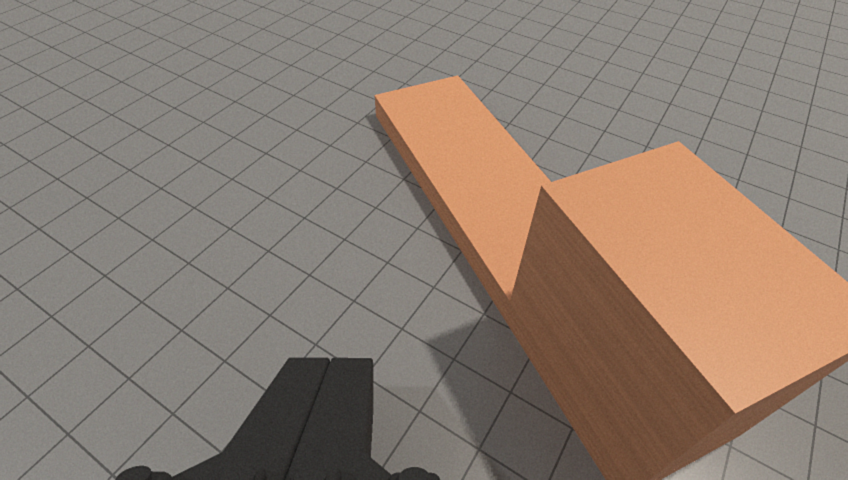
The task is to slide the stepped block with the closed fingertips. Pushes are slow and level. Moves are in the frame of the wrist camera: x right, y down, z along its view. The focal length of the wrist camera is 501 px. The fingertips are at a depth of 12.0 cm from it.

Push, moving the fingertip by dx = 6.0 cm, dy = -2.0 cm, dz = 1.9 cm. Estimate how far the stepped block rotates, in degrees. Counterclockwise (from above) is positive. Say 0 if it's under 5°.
0

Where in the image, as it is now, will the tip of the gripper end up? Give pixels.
(560, 291)

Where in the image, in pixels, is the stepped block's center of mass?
(586, 268)
